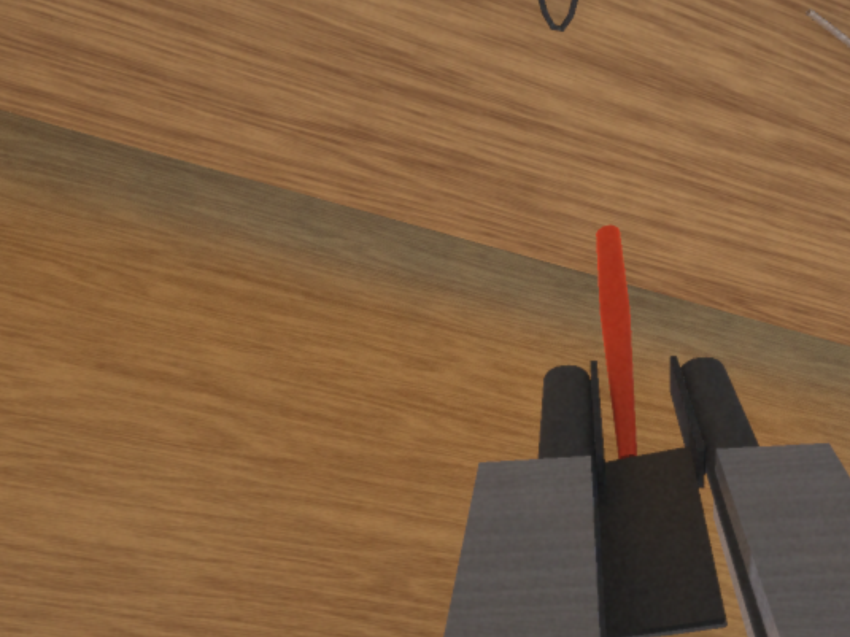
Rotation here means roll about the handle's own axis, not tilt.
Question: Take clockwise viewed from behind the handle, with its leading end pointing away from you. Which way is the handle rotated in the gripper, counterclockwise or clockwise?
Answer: counterclockwise

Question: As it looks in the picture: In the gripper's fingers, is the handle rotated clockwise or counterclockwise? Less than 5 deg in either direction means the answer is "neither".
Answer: counterclockwise
